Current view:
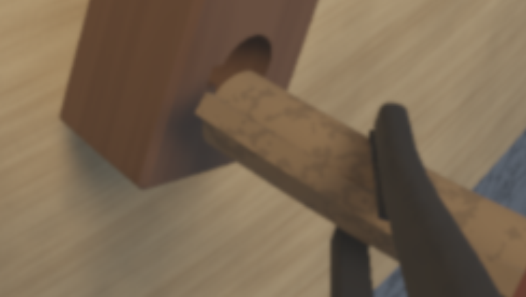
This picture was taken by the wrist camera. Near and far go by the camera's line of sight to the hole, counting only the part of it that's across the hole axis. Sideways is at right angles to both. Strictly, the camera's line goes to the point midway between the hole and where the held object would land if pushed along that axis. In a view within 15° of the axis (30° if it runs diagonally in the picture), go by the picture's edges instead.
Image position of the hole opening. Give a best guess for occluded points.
[244, 70]
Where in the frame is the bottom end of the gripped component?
[233, 108]
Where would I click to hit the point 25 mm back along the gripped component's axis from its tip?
[331, 169]
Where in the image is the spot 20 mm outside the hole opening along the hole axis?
[314, 113]
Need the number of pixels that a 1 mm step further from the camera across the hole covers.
2.3
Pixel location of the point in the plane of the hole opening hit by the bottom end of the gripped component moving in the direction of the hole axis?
[195, 83]
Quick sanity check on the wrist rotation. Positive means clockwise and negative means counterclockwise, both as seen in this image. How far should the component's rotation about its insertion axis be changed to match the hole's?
-17°
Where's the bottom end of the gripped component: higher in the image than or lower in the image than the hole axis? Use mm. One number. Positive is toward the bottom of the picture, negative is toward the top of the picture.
8
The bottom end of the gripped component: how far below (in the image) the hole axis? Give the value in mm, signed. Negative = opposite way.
8
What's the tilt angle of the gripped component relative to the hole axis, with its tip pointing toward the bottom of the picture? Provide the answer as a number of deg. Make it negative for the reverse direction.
1
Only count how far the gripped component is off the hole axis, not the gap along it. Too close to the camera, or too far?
Too close.
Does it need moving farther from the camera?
Yes.
